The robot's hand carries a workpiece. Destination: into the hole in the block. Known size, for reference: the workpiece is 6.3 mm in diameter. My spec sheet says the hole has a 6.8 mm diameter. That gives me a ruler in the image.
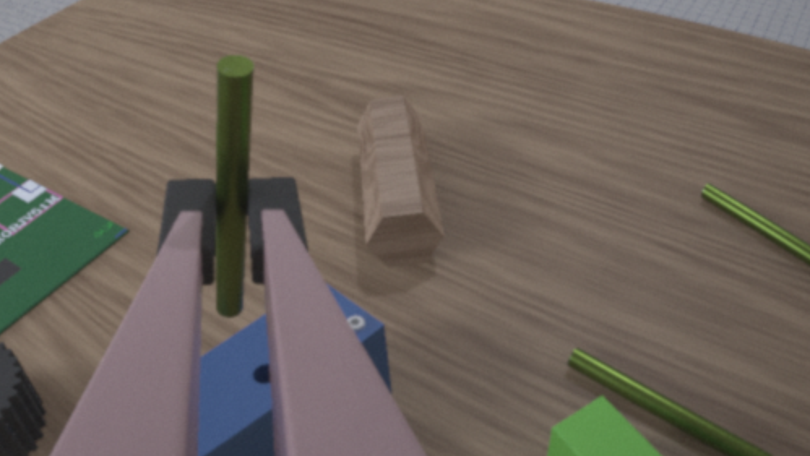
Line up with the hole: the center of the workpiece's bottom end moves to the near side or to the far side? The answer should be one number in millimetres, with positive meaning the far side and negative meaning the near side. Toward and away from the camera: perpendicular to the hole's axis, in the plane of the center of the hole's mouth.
4.7
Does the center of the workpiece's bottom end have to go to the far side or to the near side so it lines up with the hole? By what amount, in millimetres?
4.7 mm to the far side
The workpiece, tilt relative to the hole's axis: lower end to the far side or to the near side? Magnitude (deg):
10.6° to the far side
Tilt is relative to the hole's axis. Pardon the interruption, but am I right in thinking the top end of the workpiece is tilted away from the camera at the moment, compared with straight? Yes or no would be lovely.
No
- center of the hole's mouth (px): (265, 373)
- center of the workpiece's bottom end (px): (229, 306)
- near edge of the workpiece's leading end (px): (232, 317)
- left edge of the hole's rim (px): (252, 377)
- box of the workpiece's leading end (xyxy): [215, 295, 243, 317]
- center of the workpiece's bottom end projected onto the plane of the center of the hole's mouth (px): (255, 391)
